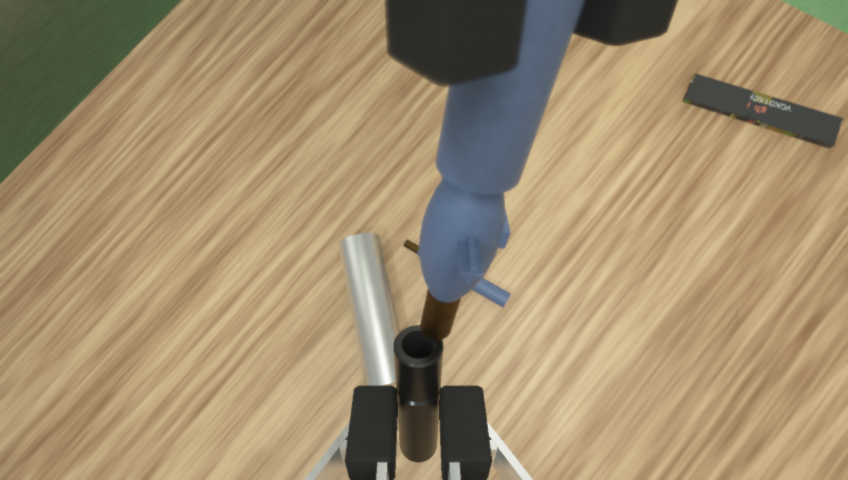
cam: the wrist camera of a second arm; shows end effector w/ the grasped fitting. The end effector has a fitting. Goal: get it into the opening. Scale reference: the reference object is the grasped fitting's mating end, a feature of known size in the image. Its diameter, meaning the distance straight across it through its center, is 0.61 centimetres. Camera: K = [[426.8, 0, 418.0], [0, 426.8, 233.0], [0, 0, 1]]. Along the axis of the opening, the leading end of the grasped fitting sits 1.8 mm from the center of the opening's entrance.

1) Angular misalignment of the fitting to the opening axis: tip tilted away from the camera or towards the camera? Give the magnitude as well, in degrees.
Away, 4°
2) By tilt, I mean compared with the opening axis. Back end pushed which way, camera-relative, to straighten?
Away from the camera.
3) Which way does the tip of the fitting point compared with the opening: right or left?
Left
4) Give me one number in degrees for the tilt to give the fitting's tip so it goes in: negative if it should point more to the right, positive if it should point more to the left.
-7°
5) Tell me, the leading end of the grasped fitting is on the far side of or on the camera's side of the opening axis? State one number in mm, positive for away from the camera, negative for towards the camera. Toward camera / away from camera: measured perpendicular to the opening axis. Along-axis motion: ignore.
+2.7
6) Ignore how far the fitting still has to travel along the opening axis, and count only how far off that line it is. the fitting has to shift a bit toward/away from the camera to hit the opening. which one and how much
toward, 2.7 mm
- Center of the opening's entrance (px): (418, 344)
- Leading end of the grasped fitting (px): (435, 327)
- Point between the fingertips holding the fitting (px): (535, 45)
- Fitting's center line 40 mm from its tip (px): (482, 151)
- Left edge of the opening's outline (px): (401, 343)
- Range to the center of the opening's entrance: 8.4 cm
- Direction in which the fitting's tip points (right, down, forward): [-0.12, 0.71, 0.69]
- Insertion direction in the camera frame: [0.00, 0.77, 0.64]
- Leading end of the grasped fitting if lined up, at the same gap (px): (418, 338)
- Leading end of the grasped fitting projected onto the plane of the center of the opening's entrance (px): (435, 332)
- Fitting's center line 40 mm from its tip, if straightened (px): (443, 138)
